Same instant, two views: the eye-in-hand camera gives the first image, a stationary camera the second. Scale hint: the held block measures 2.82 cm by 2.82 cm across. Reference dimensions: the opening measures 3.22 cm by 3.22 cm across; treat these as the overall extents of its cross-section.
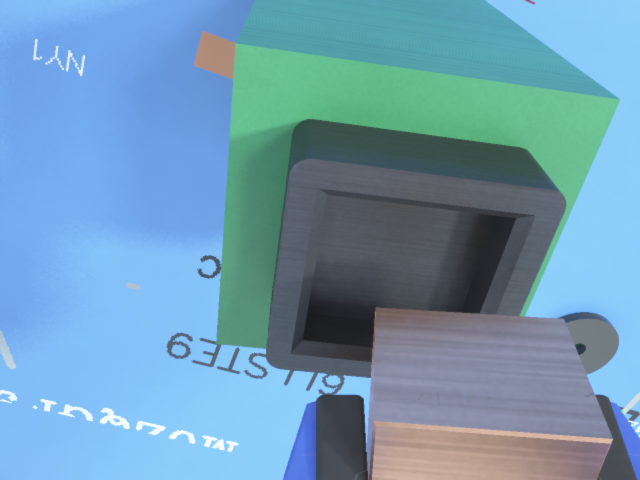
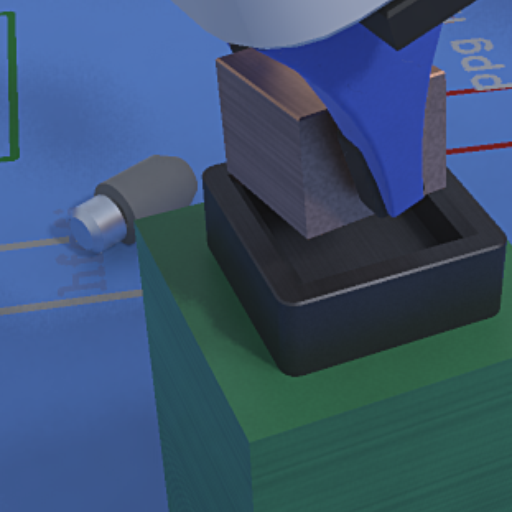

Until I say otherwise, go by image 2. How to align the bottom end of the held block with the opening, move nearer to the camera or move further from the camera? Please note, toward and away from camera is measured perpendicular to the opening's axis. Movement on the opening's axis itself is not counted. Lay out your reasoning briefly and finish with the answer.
Image 2: leading end at [335, 180], opening at [350, 203]
Image 1: leading end at [456, 377], opening at [403, 290]
Let g be the gap along the axis, d the offset away from image 2's camera, and s the offset to the right in image 2
s ≈ -2.7 mm
In image 2 it looks 4.1 mm out along the axis: 0.8 g + 0.6 d = 4.1
In image 1 it looks 15.9 mm out along the axis: 0.62 g - 0.57 d - 0.54 s = 15.9
Solving: g = 13.3 mm, d = -10.9 mm
=> Further
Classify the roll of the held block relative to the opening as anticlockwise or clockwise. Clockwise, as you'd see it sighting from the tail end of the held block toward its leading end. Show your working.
Across its leading end, its midline runs from [265, 205] to [400, 156]
Matched to the opening, that would run from [260, 199] to [406, 161]
So it's rolled about 8° anticlockwise
=> Anticlockwise
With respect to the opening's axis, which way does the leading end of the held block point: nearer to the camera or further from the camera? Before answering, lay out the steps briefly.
If it were straight, the held block would be seen about 54° from end-on
It's seen about 60° from end-on
Its tail end leans 60 - 54 = 6° further from the camera, so its leading end points nearer to the camera
=> Nearer
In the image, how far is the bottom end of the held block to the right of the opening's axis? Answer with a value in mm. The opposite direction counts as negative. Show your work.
Leading end at [335, 180], opening at [350, 203]
Gap along the axis ≈ 13.3 mm
Pushed straight in, it lands at [335, 238]
Its miss has a component of 14.7 px to the left
Scale that way ≈ 5.35 px/mm
Offset = 14.7 / 5.35 = 2.7 mm
=> -2.7
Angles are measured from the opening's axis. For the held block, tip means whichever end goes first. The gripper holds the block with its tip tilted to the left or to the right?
The tip is tilted to the right.
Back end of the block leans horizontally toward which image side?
Left
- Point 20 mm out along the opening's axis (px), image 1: [421, 373]
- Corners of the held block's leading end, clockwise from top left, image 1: [375, 305], [563, 317], [527, 440], [367, 428]
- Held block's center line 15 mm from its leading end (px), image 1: [467, 454]
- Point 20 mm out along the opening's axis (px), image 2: [350, 115]
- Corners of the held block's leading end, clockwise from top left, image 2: [227, 172], [359, 127], [446, 188], [307, 241]
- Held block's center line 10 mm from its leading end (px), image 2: [332, 130]
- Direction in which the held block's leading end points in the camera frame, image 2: [0.04, 0.84, 0.53]
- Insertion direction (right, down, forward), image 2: [-0.01, 0.79, 0.61]
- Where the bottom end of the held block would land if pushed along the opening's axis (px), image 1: [441, 324]
